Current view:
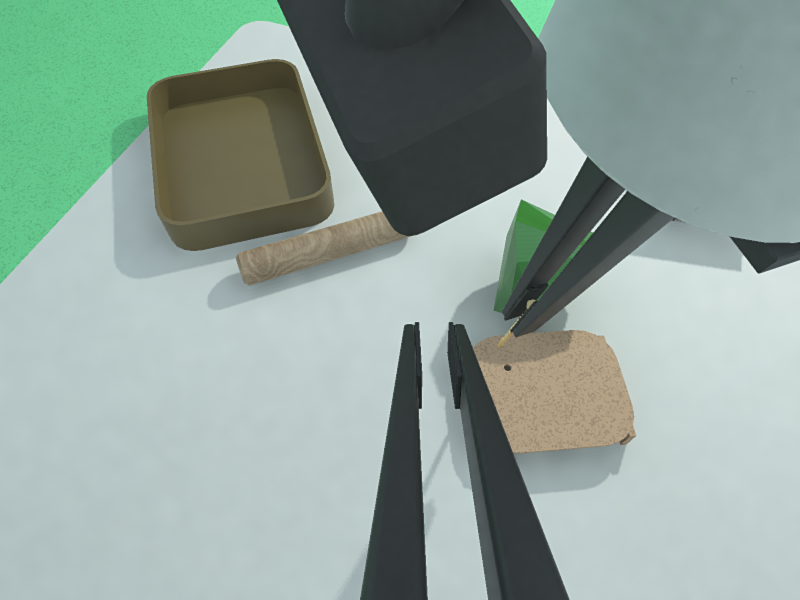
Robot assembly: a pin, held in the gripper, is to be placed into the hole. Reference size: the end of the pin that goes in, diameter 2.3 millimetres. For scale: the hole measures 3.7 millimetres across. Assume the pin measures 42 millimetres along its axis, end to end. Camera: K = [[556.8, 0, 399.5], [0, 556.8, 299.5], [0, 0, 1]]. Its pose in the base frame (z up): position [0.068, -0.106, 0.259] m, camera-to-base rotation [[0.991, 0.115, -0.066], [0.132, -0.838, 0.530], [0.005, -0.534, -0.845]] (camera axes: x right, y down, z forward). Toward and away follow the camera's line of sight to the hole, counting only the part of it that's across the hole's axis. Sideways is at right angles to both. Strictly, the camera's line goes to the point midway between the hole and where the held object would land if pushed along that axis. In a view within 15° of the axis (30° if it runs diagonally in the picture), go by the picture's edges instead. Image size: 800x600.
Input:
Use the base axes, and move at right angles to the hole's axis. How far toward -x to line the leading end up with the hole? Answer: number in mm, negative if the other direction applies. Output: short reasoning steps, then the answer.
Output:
Move to the right ≈ 7.6 mm, along [0.96, -0.27, 0.00]
Move further from the camera ≈ -0.5 mm, along [0.27, 0.96, 0.00]
x: 7.6 × 0.96 + -0.5 × 0.27 = 7.2 mm
=> -7.2
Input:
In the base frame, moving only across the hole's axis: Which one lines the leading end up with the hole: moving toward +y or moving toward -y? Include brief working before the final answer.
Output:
Move to the right ≈ 7.6 mm, along [0.96, -0.27, 0.00]
Move further from the camera ≈ -0.5 mm, along [0.27, 0.96, 0.00]
y: 7.6 × -0.27 + -0.5 × 0.96 = -2.5 mm
=> -y
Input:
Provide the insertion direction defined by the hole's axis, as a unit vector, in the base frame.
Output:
[0.00, 0.00, -1.00]
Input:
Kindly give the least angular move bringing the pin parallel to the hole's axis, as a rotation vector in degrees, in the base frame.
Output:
[-1, -11, 0]
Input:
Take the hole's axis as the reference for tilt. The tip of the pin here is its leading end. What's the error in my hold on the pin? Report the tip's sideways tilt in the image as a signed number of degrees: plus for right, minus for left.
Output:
-11°
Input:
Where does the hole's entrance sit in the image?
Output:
(507, 367)
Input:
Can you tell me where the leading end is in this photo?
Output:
(497, 348)
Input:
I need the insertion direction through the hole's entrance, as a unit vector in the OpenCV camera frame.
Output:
[-0.01, 0.53, 0.85]
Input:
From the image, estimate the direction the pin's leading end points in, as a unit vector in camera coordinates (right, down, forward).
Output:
[-0.20, 0.49, 0.85]
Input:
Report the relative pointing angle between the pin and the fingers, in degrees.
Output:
0
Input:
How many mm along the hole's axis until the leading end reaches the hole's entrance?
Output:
13.8 mm
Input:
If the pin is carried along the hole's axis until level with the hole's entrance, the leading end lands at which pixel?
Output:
(493, 361)
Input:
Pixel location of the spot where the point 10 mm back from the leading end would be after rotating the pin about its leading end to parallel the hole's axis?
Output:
(500, 337)
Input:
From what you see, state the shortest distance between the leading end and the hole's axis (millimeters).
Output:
7.6
